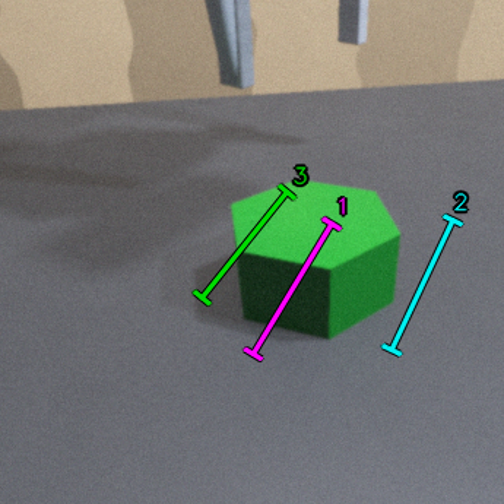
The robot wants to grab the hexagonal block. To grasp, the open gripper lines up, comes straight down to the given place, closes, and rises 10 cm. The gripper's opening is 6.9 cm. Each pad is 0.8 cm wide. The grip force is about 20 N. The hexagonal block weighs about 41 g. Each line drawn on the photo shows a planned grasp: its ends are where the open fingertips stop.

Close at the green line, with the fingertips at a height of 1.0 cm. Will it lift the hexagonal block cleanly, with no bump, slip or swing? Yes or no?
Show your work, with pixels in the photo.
Open fingertips: (202, 297) and (287, 192)
Way in: clear.
The fingers overlap it by 1.5 cm from their tips.
They meet a corner or a slope.
That's too steep for friction to hold.
Answer: No
